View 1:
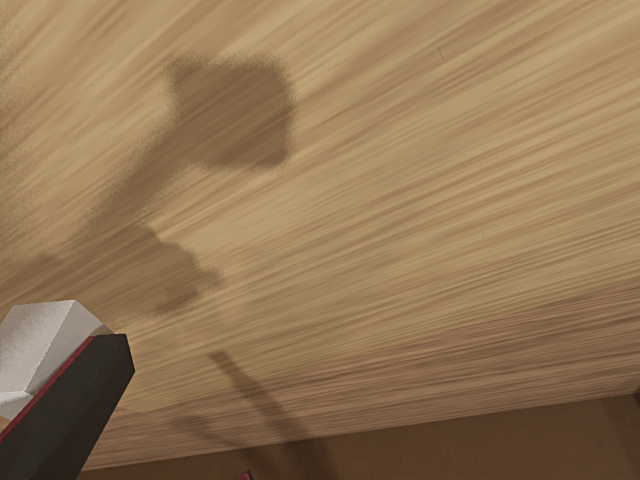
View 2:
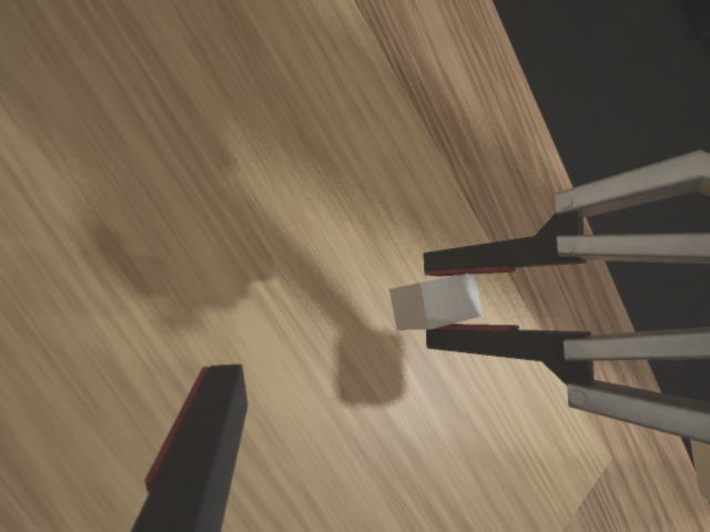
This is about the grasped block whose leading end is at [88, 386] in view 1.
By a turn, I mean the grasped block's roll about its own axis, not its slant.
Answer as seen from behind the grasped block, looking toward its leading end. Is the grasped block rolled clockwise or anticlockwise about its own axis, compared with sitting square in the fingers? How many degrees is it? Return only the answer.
Clockwise, 4°
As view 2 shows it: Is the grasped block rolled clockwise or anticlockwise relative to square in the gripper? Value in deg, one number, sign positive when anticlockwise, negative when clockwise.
4
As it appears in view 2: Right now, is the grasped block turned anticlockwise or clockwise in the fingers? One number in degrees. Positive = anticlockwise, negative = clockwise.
4
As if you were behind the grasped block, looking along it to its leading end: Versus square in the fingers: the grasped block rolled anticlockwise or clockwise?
Clockwise
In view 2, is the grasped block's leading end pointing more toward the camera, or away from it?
Toward
